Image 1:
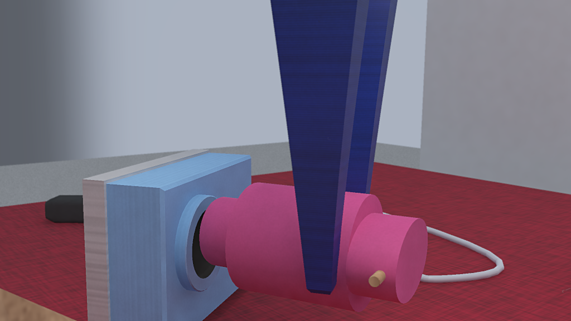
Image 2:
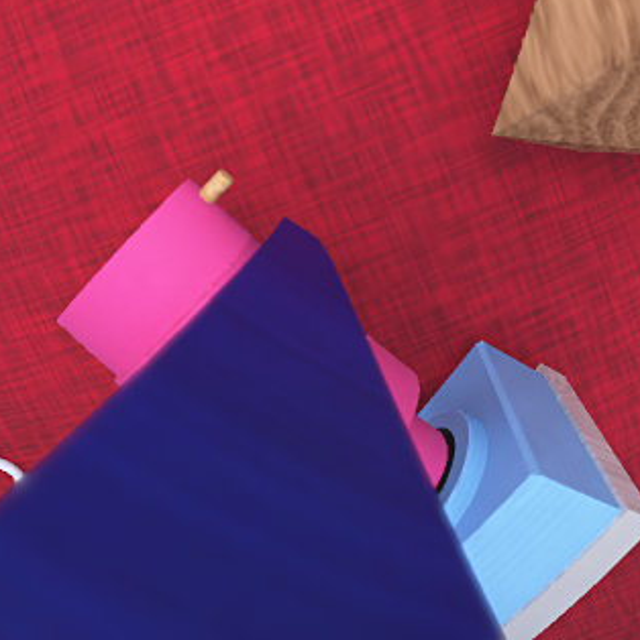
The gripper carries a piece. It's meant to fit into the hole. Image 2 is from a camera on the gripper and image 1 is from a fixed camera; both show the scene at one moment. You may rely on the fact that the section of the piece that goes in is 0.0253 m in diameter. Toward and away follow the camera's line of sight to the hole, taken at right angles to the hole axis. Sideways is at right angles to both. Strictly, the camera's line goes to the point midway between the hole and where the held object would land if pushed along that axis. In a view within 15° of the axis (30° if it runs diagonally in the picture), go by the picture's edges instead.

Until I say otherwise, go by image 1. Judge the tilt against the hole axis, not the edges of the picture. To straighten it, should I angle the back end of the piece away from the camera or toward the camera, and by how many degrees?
Away from the camera, 8.2 degrees
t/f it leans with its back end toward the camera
true
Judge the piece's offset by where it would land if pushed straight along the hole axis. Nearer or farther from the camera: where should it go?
farther
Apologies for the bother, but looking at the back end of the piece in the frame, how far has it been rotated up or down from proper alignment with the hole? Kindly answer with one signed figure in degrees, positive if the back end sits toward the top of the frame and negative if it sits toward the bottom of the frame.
-2.6°
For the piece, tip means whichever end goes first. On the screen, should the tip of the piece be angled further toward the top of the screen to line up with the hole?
No
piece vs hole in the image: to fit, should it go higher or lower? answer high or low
low
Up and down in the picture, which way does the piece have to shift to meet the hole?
Down
